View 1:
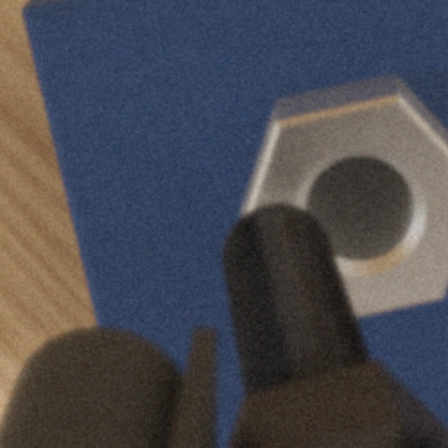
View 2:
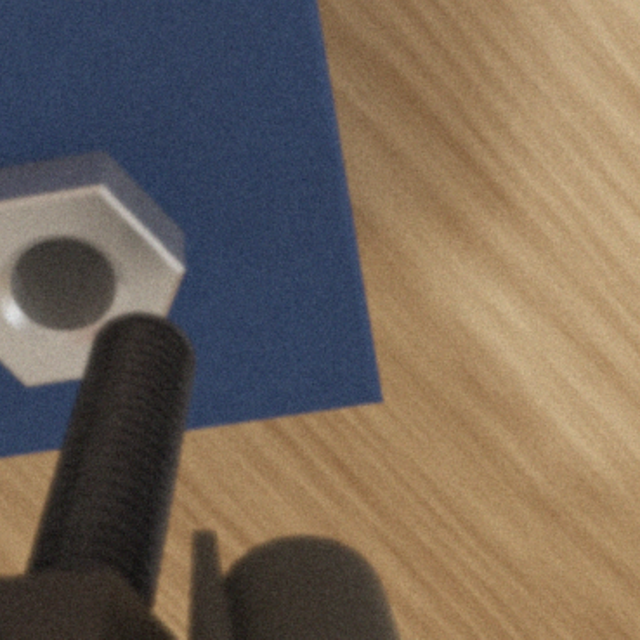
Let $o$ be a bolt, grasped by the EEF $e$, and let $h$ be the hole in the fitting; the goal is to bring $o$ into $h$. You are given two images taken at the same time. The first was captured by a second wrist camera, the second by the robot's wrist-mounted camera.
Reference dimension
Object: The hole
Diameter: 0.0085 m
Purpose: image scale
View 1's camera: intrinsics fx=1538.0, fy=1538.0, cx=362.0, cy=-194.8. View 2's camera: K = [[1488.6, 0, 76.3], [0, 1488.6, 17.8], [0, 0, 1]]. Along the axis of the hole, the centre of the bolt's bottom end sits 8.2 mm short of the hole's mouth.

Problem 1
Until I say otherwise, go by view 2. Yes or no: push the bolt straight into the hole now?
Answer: No. Swing the bolt's rear end 7° right, pivoting on its leading end. Shift the bolt 6 mm left. Then slide it straight in.
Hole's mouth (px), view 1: [360, 212]
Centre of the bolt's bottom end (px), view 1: [275, 253]
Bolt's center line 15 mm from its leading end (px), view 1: [300, 350]
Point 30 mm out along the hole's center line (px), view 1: [377, 402]
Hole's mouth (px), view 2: [62, 291]
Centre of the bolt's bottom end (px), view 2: [143, 355]
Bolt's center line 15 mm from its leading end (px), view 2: [113, 486]
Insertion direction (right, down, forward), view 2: [0.05, -0.36, 0.93]
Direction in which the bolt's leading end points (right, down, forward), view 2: [0.17, -0.35, 0.92]
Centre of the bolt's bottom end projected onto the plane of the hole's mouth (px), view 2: [144, 295]
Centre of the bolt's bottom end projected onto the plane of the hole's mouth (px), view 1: [277, 211]
